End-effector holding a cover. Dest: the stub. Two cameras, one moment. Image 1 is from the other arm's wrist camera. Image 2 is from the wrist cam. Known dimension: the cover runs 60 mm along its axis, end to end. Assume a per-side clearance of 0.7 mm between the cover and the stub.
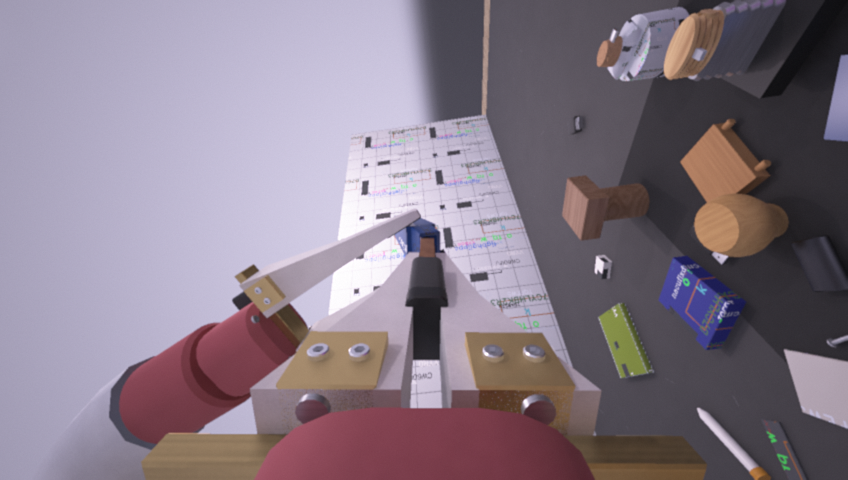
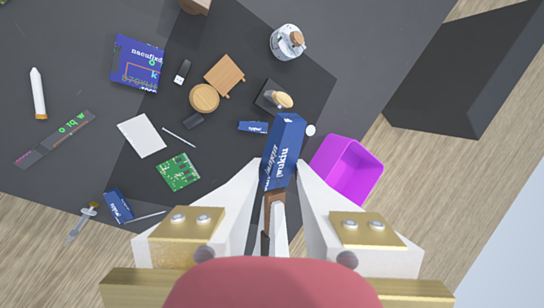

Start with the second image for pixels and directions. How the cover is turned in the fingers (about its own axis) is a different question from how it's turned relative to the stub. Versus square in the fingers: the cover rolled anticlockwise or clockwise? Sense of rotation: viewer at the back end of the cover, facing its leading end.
Anticlockwise

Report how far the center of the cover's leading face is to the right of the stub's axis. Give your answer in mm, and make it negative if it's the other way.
-1.9

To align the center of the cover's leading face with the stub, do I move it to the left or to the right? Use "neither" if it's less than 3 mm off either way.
neither

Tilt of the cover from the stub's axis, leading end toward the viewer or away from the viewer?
Away

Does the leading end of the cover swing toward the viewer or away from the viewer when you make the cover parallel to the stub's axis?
Toward

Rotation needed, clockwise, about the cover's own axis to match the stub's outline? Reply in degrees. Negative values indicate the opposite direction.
-2

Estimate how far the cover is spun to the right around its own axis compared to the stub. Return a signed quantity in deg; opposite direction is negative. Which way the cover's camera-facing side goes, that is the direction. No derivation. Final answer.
-2

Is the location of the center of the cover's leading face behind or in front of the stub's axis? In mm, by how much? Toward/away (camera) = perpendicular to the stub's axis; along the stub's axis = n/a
Behind, 0.8 mm
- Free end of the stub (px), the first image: (427, 253)
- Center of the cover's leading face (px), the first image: (430, 250)
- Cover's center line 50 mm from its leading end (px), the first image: (406, 228)
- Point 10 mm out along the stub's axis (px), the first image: (427, 247)
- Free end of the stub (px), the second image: (274, 192)
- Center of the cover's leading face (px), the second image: (272, 183)
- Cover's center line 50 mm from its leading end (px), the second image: (288, 130)
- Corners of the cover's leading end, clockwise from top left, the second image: (257, 180), (280, 176), (287, 186), (264, 191)
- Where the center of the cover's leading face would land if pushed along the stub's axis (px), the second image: (272, 191)
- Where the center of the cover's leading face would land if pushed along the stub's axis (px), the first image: (430, 255)

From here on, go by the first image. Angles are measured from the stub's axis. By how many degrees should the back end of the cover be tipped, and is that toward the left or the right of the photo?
19°, toward the right.
